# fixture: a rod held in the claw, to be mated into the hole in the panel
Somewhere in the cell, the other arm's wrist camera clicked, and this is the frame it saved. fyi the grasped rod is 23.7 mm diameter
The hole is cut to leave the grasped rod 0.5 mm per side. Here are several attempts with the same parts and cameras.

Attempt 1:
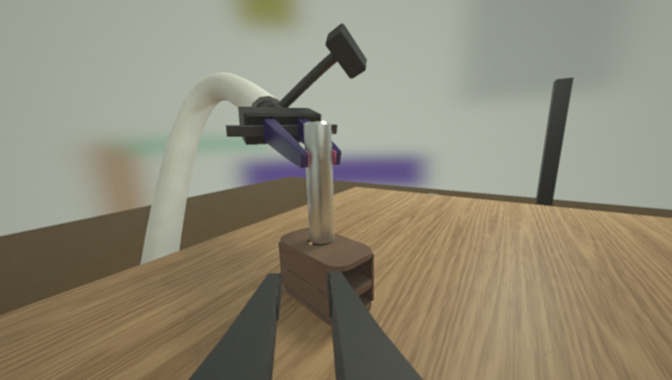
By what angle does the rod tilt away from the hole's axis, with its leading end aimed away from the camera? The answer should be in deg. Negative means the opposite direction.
0
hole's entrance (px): [319, 240]
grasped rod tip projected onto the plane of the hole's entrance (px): [322, 240]

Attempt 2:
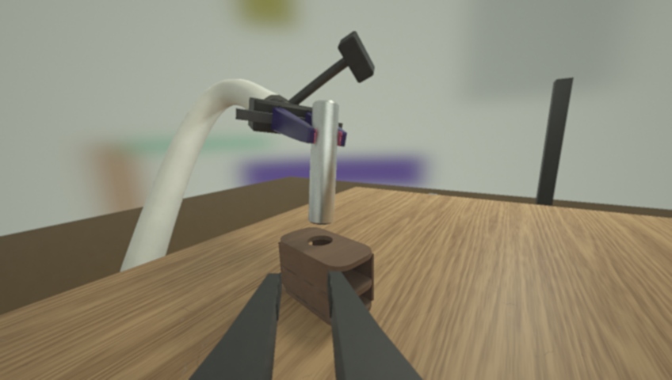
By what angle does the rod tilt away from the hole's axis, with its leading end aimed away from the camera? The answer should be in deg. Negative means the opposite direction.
-7
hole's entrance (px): [319, 240]
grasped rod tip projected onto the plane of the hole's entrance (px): [321, 240]

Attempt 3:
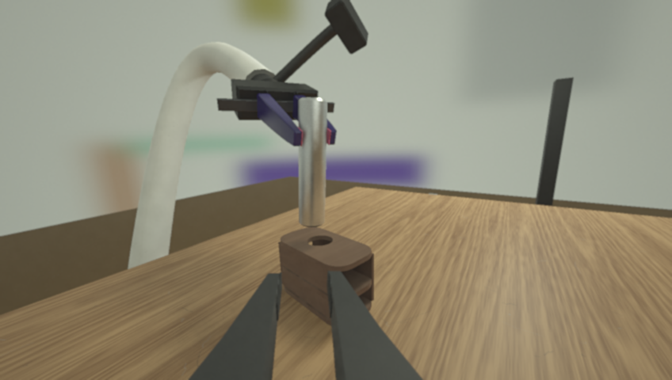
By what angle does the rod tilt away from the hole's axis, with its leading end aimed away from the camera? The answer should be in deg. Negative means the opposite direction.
1
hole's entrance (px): [319, 240]
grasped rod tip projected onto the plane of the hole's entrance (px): [312, 242]

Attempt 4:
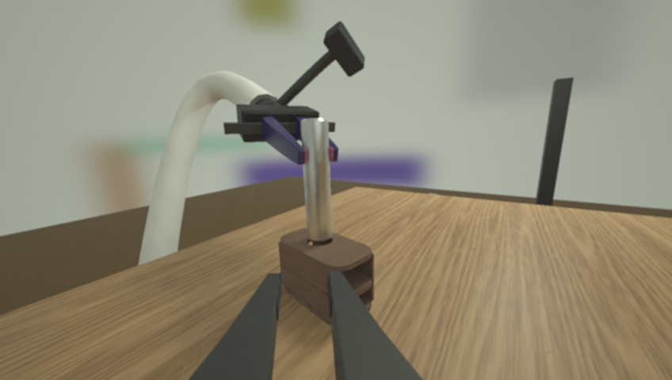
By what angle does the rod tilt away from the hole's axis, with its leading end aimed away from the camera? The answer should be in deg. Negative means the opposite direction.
0
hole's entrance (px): [319, 240]
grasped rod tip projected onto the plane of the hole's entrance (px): [319, 240]

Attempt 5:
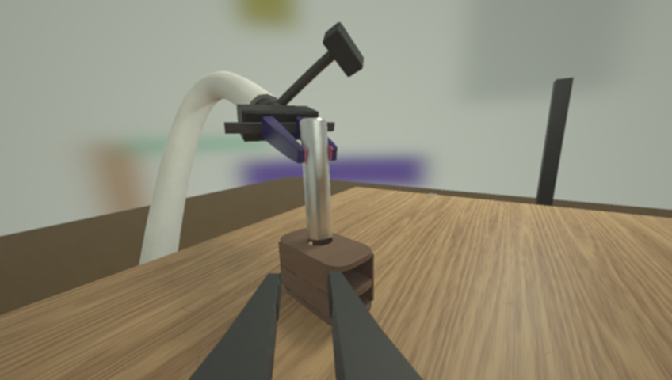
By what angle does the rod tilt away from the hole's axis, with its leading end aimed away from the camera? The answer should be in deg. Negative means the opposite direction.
-3
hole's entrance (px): [319, 240]
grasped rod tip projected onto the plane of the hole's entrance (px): [320, 240]

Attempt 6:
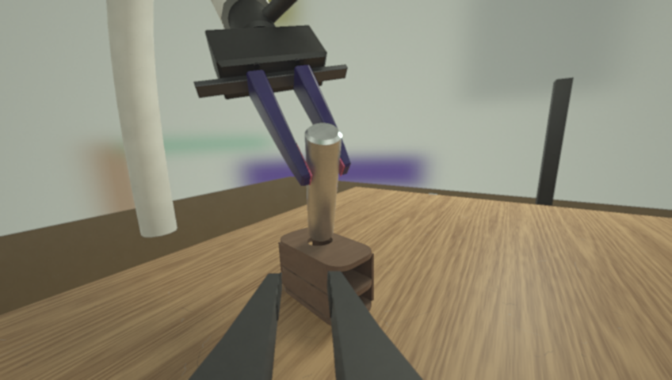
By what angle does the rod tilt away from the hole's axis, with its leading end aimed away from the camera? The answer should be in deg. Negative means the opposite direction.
33
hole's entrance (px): [319, 240]
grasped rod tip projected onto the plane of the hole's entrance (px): [321, 241]

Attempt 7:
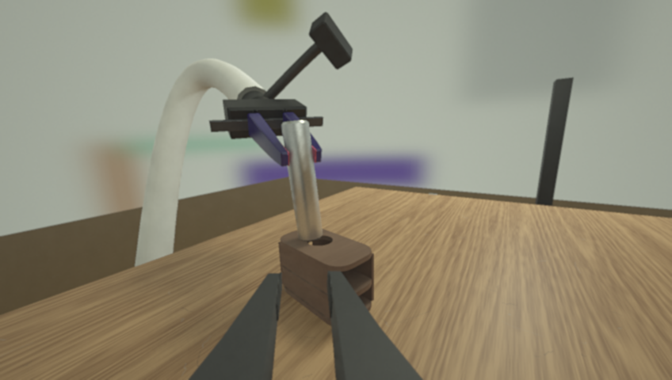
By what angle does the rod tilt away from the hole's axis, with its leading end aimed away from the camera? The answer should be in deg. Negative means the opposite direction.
0
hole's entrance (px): [319, 240]
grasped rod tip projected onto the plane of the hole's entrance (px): [310, 238]

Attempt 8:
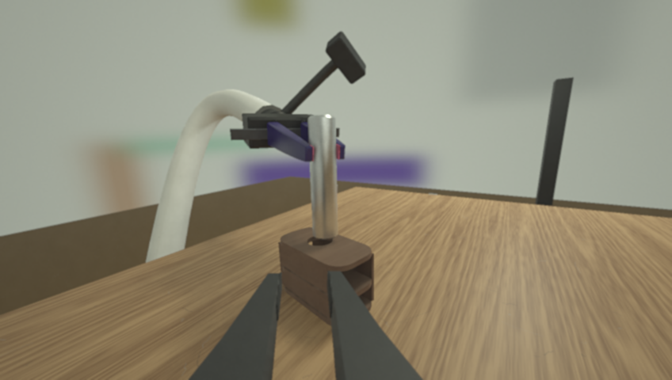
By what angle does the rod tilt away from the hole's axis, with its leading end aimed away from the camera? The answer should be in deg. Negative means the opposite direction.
-1
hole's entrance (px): [319, 240]
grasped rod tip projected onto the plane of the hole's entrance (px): [325, 241]
